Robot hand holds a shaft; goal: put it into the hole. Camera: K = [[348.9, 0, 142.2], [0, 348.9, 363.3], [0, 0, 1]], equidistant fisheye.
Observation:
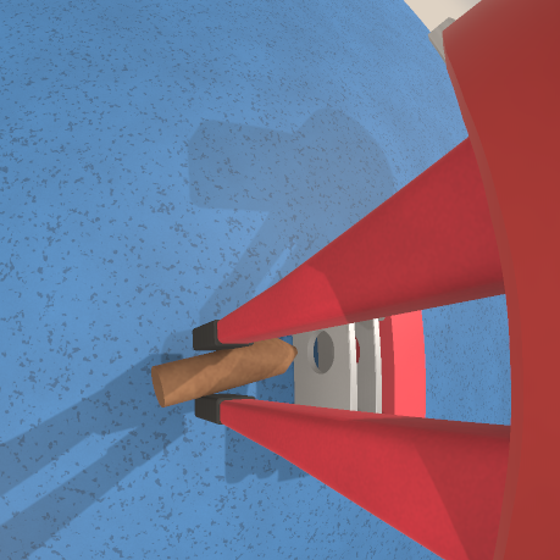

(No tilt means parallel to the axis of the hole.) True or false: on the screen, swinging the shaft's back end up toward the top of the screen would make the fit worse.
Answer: False
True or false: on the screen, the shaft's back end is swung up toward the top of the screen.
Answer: False
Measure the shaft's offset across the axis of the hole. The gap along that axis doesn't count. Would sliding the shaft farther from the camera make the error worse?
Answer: Yes
